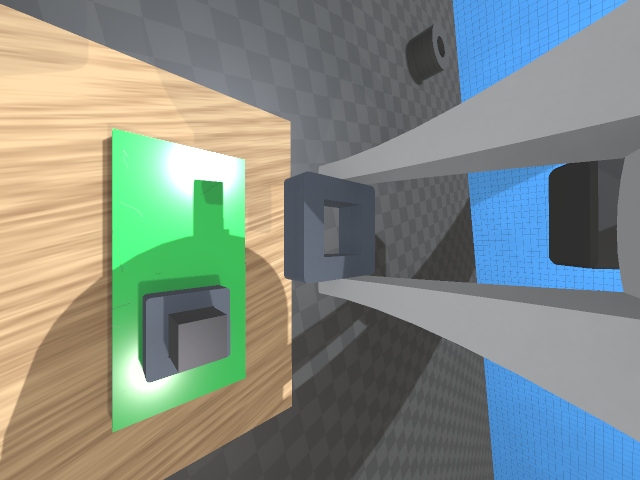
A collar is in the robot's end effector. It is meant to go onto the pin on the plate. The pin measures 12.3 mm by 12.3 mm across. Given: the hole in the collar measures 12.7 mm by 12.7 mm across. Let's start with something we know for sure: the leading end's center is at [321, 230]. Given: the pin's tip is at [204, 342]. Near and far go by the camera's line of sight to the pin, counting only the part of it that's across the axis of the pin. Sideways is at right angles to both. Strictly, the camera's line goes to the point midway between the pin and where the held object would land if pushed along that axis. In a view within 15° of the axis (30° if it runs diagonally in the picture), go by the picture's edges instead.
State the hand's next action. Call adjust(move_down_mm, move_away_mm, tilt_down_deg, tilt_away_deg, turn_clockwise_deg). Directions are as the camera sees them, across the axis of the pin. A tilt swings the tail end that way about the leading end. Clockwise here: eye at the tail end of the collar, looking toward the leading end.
adjust(35.9, -9.9, -1, 2, 0)
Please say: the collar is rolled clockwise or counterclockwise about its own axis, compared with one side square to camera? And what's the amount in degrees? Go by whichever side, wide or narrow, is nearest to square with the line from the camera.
clockwise, 4°
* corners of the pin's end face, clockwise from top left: [178, 324], [227, 314], [227, 357], [178, 373]
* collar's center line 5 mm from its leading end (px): [334, 229]
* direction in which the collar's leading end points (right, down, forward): [-0.64, 0.00, 0.77]
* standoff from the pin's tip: 23.4 mm
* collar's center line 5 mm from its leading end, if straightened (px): [335, 229]
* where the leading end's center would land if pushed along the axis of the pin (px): [274, 233]
